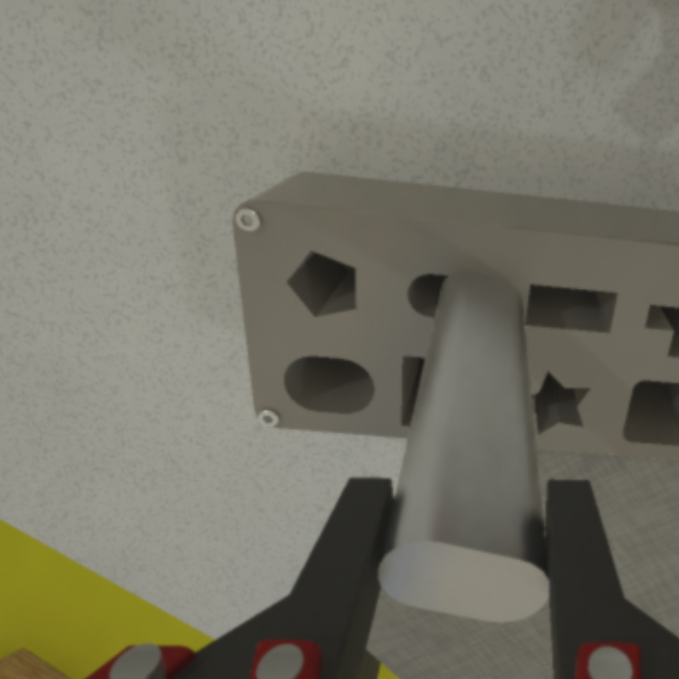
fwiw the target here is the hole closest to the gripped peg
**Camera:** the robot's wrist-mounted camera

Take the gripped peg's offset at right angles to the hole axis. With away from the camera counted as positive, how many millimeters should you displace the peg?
3.3 mm
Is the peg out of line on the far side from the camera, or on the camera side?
On the camera side, 3.3 mm.
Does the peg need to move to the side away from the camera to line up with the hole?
Yes
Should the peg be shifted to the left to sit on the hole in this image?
Yes
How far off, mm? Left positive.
-9.7 mm
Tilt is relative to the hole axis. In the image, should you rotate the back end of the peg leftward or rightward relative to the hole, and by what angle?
Leftward, 2°
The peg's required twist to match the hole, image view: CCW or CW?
CCW
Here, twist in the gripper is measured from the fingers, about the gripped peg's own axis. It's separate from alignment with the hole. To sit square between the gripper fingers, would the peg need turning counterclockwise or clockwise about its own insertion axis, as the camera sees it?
Counterclockwise
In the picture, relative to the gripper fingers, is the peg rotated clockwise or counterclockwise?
It's rotated clockwise.
